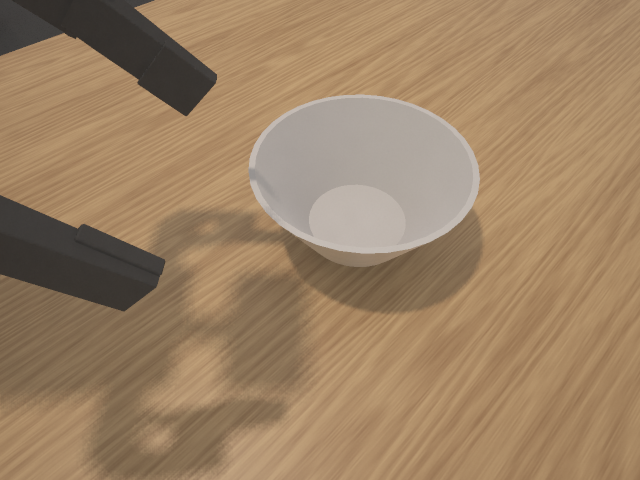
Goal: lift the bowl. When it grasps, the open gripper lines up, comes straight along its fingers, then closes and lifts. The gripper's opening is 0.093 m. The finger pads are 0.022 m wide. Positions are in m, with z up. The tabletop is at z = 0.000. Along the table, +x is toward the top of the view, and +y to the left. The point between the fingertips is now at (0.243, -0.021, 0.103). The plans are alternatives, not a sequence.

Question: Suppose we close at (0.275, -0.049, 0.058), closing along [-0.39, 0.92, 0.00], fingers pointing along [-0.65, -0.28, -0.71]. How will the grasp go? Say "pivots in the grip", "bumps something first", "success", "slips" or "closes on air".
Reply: pivots in the grip

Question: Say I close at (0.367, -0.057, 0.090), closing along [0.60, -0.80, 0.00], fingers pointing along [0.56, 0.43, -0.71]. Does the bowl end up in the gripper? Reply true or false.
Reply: false

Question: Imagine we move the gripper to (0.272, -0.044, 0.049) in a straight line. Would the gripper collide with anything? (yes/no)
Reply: yes
